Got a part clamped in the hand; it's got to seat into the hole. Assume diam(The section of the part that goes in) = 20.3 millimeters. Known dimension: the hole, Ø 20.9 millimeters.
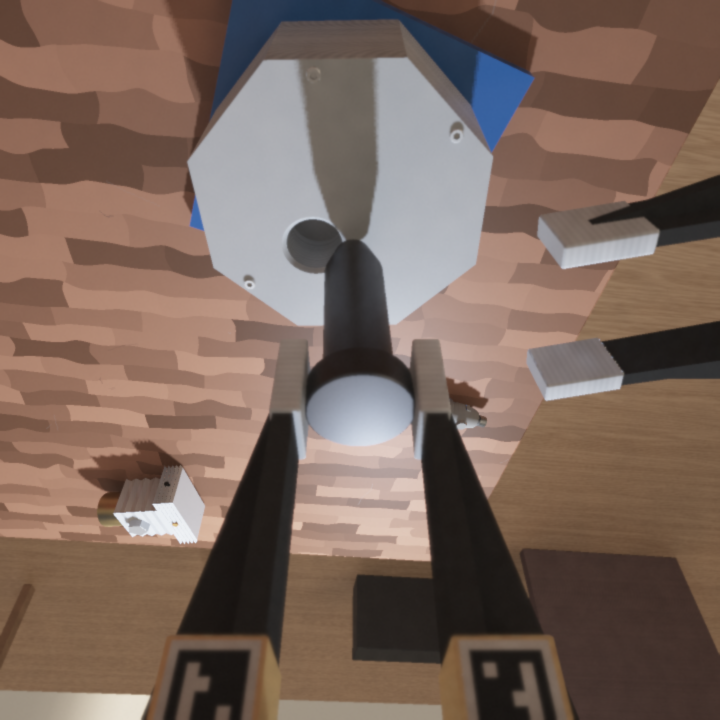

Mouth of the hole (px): [314, 246]
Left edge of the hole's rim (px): [286, 244]
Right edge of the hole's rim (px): [342, 248]
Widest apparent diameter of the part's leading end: 35 px
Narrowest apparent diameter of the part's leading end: 30 px
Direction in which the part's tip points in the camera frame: [-0.04, -0.69, 0.72]
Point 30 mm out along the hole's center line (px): [308, 295]
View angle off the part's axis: 32 degrees
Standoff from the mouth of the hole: 5.3 mm
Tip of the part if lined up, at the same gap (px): [313, 254]
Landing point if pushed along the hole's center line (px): [353, 247]

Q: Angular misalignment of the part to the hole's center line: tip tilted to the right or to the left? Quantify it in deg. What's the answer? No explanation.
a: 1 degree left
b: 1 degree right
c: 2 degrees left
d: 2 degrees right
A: c

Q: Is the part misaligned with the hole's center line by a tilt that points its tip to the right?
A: No

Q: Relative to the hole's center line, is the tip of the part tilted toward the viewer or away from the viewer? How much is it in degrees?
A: 0 degrees

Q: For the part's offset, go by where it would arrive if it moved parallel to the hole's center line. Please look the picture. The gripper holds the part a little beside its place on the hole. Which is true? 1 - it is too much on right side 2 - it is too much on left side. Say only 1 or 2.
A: 1
